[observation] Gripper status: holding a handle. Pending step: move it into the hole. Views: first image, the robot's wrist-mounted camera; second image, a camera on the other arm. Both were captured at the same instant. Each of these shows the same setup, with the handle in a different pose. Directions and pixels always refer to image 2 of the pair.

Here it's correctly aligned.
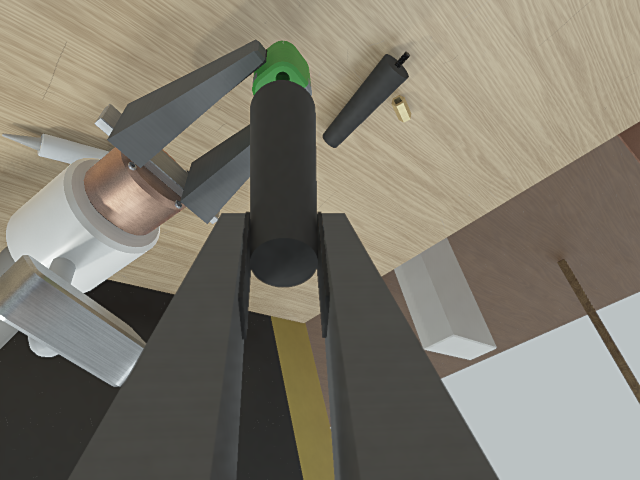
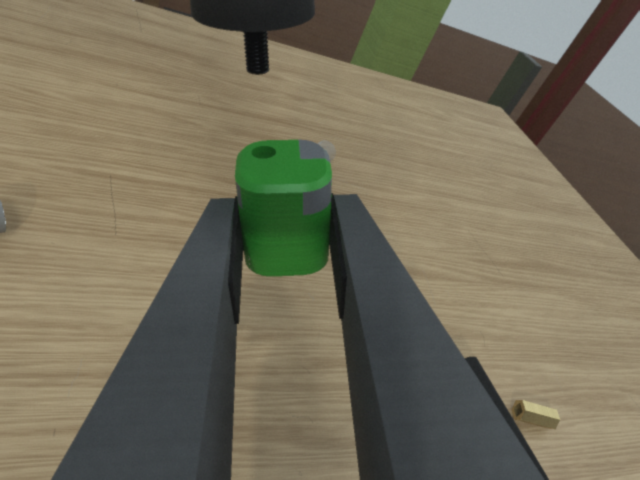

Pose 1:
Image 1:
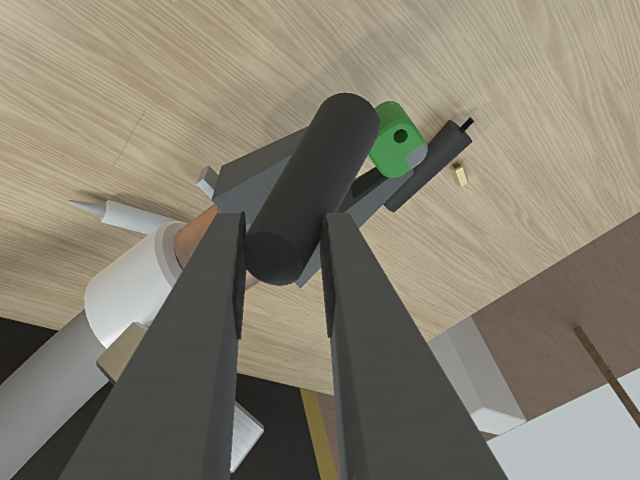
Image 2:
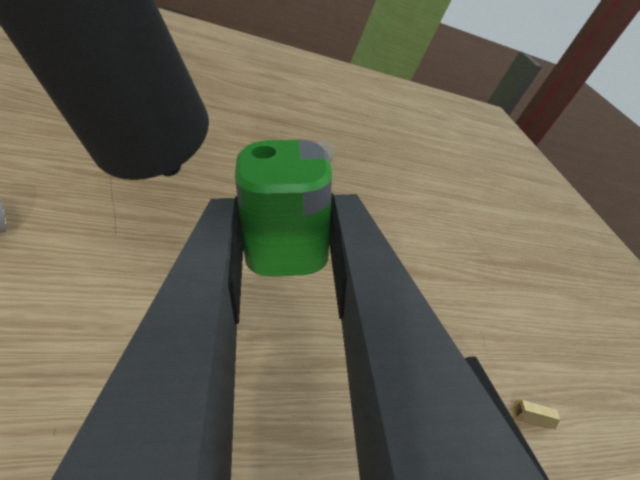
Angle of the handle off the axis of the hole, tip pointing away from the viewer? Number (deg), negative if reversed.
17

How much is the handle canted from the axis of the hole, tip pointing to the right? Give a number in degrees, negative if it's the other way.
10

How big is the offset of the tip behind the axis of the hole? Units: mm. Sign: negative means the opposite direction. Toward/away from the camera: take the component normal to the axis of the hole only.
-8
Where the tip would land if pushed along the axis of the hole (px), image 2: (172, 176)
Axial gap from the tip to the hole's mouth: 3 mm

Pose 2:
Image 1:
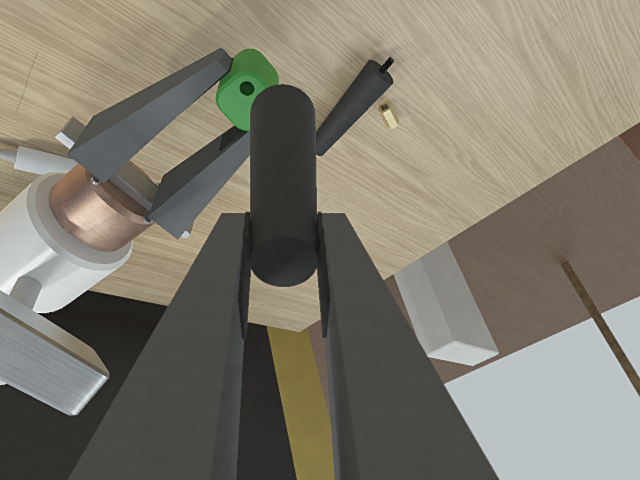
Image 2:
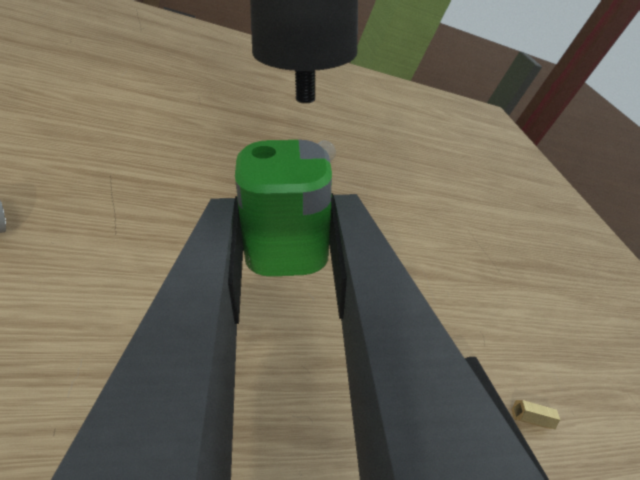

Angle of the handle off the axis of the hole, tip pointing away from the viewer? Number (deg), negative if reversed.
-1

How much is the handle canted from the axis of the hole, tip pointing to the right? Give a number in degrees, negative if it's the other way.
1

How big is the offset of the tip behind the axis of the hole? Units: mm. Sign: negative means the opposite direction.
11
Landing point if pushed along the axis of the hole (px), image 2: (305, 131)
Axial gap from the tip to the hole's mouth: 10 mm
